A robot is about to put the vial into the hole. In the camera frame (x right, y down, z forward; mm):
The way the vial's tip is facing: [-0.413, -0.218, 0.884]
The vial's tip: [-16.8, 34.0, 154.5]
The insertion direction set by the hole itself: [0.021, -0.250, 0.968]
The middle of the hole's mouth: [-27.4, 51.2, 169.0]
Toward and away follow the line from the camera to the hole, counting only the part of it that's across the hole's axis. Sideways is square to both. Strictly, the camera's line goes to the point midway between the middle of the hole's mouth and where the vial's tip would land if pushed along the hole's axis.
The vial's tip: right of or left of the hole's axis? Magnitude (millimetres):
Right, 4.4 mm
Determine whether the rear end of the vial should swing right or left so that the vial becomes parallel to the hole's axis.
Left
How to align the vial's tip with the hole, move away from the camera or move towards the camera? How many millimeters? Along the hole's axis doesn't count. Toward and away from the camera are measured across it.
Away, 22.5 mm
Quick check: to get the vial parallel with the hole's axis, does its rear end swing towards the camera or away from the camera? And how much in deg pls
Away, 9°
